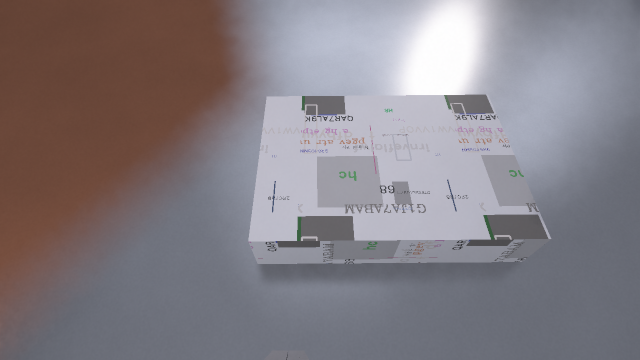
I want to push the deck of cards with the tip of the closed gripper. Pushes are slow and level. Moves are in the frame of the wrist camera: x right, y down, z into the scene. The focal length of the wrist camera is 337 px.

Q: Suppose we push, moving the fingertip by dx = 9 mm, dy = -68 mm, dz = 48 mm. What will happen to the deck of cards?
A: It slides, and turns clockwise by about 40° (seen from above).

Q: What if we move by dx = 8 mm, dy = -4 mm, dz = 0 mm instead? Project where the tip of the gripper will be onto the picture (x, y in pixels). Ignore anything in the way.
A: [315, 343]

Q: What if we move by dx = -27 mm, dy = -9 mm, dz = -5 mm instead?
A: [190, 335]
